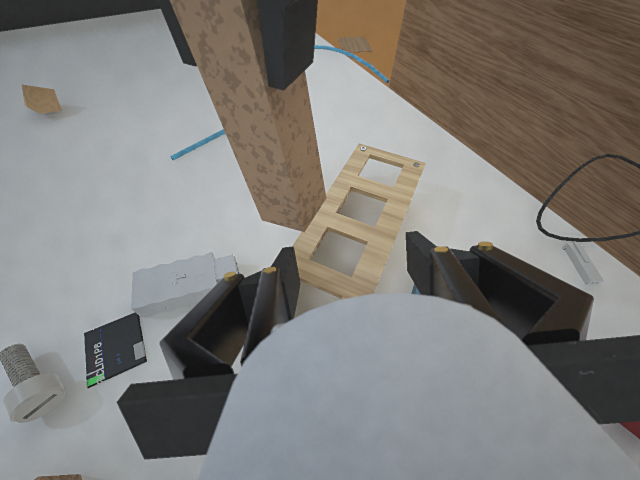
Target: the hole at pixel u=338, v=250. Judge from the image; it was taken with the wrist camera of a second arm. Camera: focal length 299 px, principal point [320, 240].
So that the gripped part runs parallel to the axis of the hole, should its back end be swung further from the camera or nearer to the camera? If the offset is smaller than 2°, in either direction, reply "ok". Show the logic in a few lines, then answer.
Bottom at [294, 210]
50 mm back along its center line: [267, 113]
If it were straight, that would be at [287, 116]
The difference has a component of 5.2 px further from the camera
At about 1.55 px/mm, that's 5.2 / 1.55 = 3.4 mm
Its back end leans asin(3.4 / 50) = 4° that way, so its bottom points nearer to the camera
Final answer: nearer
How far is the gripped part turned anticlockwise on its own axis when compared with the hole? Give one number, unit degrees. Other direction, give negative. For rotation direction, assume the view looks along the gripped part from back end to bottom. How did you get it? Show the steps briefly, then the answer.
Across its bottom, its midline runs from [275, 205] to [314, 215]
Matched to the hole, that would run from [275, 205] to [315, 215]
So it's rolled about 0°
Final answer: 0
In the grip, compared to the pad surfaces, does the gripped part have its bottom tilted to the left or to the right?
right
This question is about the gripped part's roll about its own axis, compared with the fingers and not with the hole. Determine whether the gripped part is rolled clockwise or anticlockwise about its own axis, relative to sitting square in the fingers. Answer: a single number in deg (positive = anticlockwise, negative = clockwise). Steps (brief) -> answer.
Across its bottom, its midline runs from [275, 205] to [314, 215]
Square in the fingers, that would run from [275, 205] to [314, 215]
So it's rolled about 0°
Final answer: 0
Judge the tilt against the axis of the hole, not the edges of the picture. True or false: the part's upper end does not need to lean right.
false
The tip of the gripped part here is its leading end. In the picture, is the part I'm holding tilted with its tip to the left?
No
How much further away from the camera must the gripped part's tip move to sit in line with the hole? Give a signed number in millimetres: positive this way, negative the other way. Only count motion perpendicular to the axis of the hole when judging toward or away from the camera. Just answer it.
-6.6
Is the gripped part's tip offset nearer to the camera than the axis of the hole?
no
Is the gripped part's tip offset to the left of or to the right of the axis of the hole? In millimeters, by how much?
left, 23.2 mm
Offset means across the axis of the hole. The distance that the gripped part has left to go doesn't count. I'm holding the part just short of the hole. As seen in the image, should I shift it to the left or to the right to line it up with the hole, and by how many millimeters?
To the right, 23.2 mm
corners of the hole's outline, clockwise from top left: [327, 226], [368, 241], [351, 277], [307, 259]
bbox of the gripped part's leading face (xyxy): [264, 191, 324, 231]
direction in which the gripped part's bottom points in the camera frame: [0.14, 0.64, 0.75]
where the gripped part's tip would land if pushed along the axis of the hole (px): [297, 239]
